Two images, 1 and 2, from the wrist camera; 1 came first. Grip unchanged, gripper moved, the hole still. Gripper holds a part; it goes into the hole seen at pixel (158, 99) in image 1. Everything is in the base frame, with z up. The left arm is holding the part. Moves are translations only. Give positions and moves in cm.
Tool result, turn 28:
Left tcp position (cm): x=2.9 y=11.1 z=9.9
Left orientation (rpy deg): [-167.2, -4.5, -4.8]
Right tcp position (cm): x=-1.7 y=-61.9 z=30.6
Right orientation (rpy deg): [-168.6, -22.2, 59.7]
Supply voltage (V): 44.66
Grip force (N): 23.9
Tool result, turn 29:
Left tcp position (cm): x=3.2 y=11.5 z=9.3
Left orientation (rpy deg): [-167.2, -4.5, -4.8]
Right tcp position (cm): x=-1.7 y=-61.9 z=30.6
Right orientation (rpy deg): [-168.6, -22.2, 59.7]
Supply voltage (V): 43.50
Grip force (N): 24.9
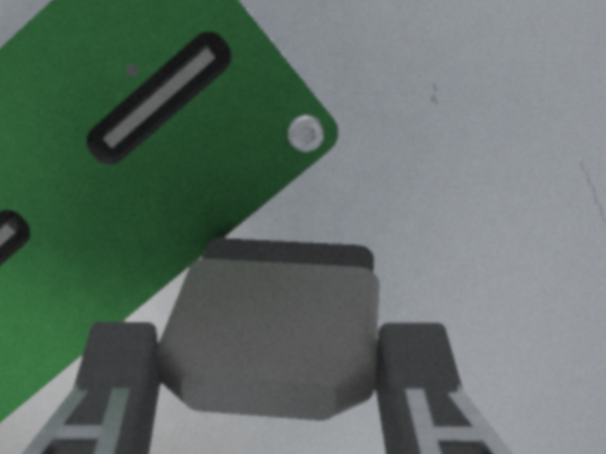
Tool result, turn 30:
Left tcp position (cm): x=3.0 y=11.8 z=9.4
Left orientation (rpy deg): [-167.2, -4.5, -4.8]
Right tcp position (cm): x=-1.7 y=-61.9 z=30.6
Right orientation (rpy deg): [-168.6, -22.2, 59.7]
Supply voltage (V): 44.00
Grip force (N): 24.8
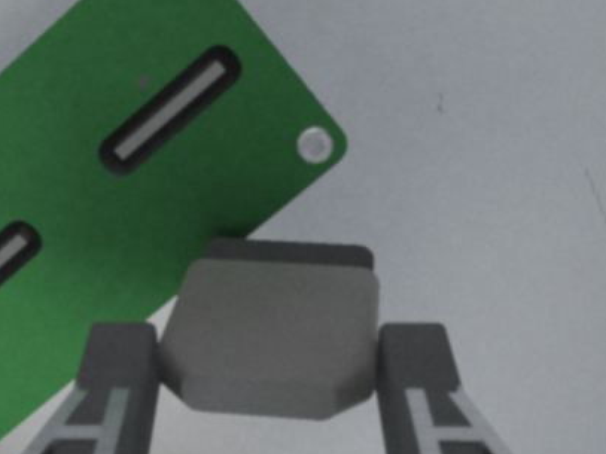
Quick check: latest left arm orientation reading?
[-167.2, -4.5, -4.8]
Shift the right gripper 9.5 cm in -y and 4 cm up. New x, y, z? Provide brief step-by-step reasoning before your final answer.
Now at x=-1.7 y=-61.9 z=30.6
Move by x=0.0 y=-9.5 z=4.0
x: -1.7 + 0.0 = -1.7
y: -61.9 - 9.5 = -71.4
z: 30.6 + 4.0 = 34.6
Answer: x=-1.7 y=-71.4 z=34.6
